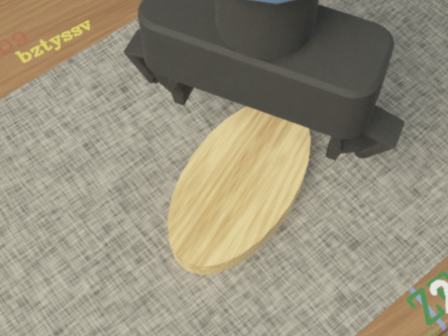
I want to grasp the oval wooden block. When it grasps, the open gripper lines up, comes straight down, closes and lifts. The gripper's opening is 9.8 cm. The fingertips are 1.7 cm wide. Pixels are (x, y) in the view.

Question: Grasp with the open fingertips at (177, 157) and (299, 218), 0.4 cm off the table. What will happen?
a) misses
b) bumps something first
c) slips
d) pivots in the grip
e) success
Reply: e
